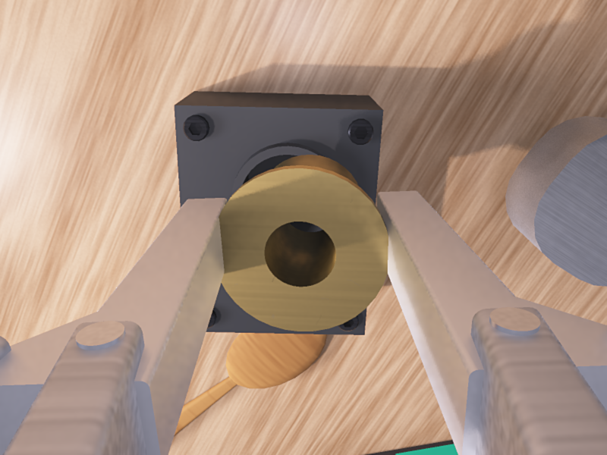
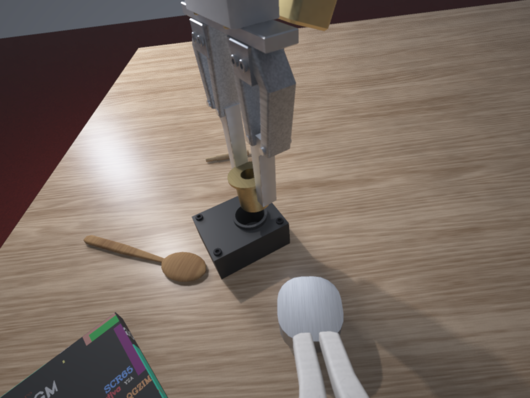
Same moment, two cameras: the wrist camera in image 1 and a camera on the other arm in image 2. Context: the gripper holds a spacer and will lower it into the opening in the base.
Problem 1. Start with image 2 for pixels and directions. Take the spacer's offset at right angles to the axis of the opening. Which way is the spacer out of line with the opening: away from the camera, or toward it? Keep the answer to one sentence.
It is out of line toward the camera.
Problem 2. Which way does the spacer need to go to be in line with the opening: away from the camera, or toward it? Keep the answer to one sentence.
It needs to go away from the camera.
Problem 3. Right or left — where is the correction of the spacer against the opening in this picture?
Left
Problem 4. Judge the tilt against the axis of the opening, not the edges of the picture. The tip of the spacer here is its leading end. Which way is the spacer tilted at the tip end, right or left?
Right
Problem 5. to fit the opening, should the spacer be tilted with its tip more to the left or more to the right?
left
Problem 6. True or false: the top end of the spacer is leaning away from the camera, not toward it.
True
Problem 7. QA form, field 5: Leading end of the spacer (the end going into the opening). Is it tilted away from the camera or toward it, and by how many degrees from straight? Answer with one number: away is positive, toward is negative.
-5°
